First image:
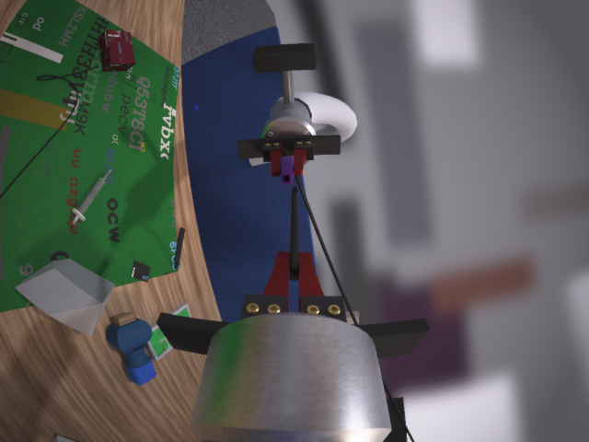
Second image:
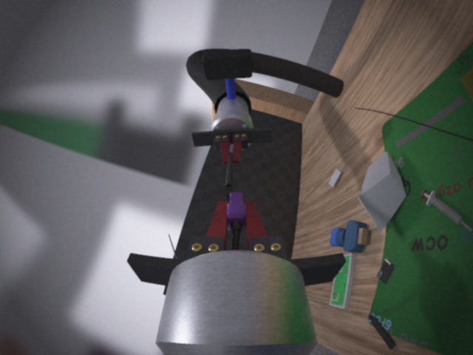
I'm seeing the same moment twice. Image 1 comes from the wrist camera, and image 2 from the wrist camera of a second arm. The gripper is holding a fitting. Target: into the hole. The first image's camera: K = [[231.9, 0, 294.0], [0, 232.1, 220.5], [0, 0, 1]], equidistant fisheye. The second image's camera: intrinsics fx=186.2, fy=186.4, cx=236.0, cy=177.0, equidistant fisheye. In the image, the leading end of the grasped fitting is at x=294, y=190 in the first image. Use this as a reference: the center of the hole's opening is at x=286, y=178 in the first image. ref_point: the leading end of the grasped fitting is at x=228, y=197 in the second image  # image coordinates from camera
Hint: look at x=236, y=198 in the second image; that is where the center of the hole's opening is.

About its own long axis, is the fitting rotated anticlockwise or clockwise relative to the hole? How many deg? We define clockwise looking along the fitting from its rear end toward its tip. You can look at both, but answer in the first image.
Hard to tell from this view: probably between 9° clockwise and 23° anticlockwise. I'd look again from closer, or from another side.
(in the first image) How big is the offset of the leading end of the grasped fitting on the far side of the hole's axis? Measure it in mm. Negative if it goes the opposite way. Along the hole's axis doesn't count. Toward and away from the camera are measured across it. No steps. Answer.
4.4
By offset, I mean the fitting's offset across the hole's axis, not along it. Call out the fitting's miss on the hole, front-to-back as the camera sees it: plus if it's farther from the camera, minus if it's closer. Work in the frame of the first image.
+4.4 mm
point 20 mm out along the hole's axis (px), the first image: x=285, y=193
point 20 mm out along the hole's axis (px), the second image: x=236, y=183
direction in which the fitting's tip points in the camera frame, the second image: [0.00, 0.50, -0.86]
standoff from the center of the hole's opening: 8.9 mm
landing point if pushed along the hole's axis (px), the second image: x=228, y=204
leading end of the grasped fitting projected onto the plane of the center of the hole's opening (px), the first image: x=294, y=183
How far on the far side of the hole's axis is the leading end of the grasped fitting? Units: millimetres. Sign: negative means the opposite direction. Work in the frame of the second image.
5.2
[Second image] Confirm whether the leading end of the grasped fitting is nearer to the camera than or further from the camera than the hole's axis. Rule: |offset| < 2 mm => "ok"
further
